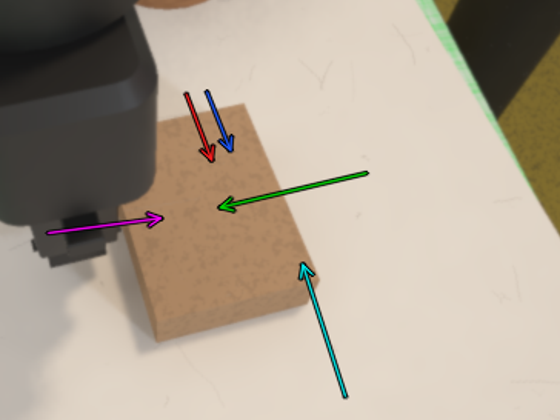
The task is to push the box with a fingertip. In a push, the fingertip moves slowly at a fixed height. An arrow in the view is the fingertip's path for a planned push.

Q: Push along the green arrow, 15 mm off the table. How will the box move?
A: It slides along with almost no turn.
